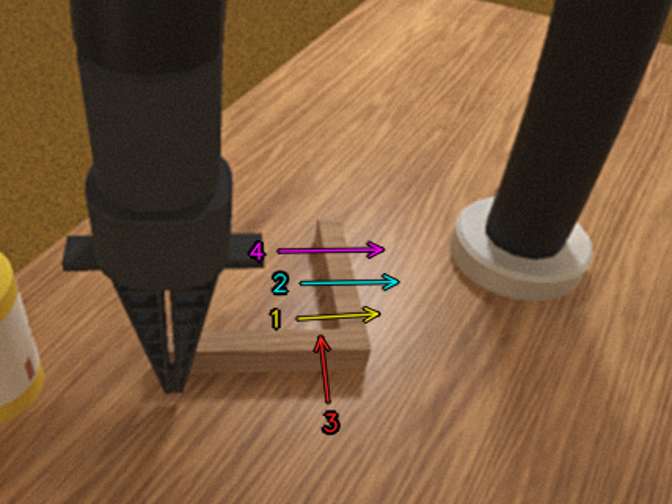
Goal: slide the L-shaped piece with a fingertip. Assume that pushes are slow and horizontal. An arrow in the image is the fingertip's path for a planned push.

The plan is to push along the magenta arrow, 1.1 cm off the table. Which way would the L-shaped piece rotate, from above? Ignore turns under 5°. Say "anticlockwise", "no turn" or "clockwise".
clockwise
